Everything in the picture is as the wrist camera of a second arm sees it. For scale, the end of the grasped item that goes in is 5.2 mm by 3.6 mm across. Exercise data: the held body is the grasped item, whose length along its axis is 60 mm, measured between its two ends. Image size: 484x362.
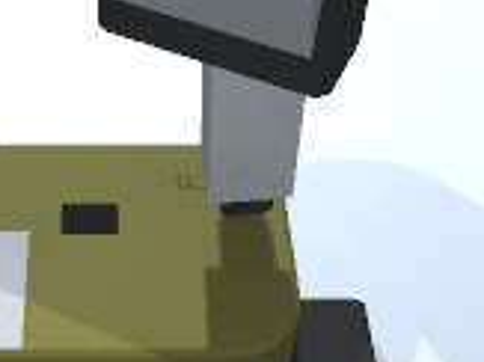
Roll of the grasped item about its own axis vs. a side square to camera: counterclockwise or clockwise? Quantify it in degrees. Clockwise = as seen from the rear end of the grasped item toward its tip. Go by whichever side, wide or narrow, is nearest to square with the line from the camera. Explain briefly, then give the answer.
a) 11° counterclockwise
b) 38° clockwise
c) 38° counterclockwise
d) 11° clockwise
Across its tip, its midline runs from (225, 206) to (260, 204)
Square to the camera, that would run from (225, 204) to (260, 206)
So it's rolled about 11° counterclockwise
Answer: a
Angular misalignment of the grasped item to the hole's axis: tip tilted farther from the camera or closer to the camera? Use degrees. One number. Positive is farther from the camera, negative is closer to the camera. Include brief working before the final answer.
If it were straight, the grasped item would be seen about 43° from end-on
It's seen about 36° from end-on
Its rear end leans 43 - 36 = 7° closer to the camera, so its tip points farther from the camera
Answer: 7
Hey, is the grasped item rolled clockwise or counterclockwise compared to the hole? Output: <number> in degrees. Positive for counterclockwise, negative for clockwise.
3
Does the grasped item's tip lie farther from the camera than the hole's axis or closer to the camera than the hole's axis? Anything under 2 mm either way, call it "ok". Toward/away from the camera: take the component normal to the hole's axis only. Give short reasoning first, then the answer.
Tip at (243, 205), hole at (89, 218)
Gap along the axis ≈ 0.4 mm
Pushed straight in, it lands at (242, 208)
Its miss has a component of 18.8 px farther from the camera
Scale that way ≈ 7.25 px/mm
Offset = 18.8 / 7.25 = 2.6 mm
Answer: farther
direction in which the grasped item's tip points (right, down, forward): [0.05, 0.61, 0.79]
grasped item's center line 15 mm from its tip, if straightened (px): (257, 94)
